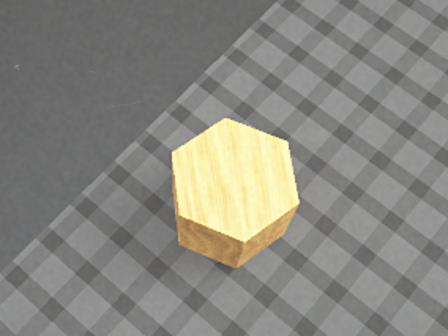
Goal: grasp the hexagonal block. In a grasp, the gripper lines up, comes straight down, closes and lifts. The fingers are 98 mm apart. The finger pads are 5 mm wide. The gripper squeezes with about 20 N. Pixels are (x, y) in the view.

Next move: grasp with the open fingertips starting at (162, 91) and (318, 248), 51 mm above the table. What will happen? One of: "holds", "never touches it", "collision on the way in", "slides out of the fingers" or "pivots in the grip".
never touches it
